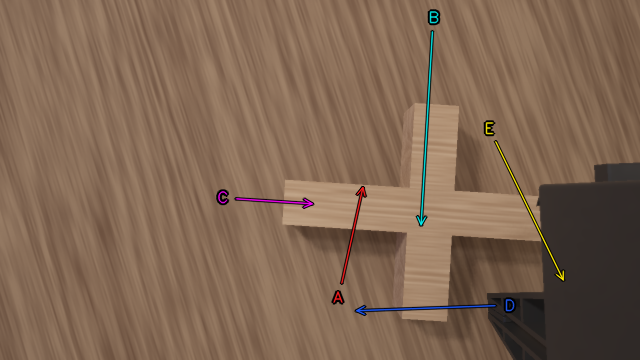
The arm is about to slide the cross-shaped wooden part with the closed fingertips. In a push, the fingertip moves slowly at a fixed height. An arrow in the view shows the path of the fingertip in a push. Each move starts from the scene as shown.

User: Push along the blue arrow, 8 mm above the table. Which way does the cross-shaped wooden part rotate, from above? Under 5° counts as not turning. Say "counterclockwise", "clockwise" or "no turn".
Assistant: clockwise

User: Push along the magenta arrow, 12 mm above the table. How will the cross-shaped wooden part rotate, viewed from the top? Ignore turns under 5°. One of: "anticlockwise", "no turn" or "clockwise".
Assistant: no turn
